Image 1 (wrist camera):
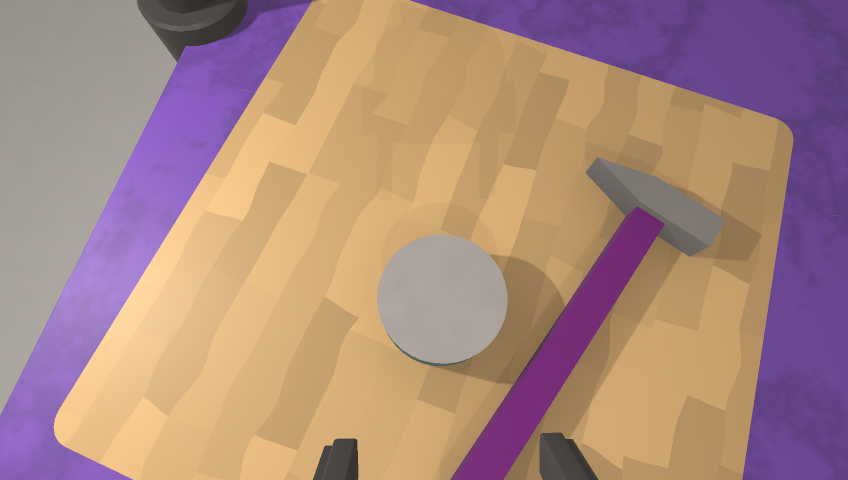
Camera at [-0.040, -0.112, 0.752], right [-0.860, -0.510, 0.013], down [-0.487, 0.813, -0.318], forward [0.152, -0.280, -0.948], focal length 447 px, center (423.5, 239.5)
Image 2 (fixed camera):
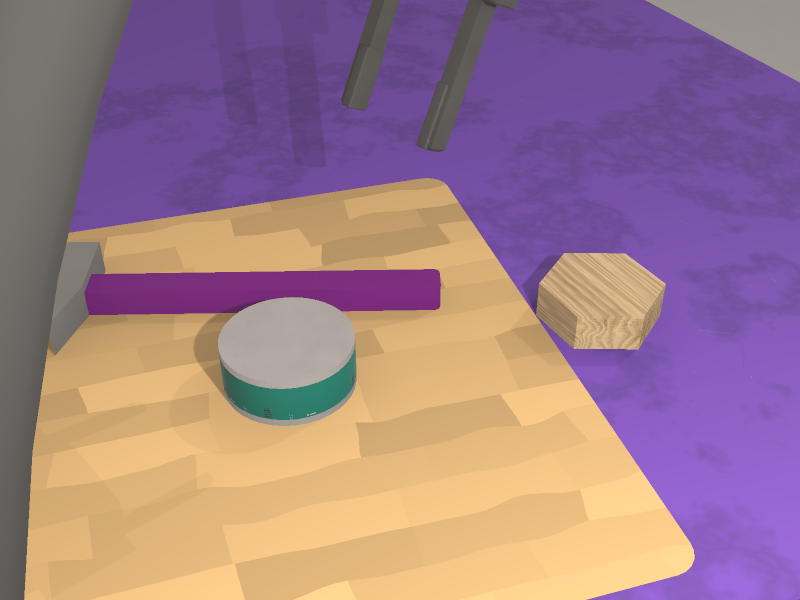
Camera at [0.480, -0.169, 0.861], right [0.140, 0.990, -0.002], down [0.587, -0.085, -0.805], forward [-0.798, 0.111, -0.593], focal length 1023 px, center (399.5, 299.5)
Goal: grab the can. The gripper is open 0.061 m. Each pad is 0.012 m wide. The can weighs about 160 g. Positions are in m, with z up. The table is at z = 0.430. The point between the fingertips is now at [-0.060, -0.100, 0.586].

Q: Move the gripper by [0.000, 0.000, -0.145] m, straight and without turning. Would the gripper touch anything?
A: Yes.

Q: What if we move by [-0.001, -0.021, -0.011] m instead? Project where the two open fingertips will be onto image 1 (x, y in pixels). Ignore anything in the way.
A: [394, 401] and [557, 397]
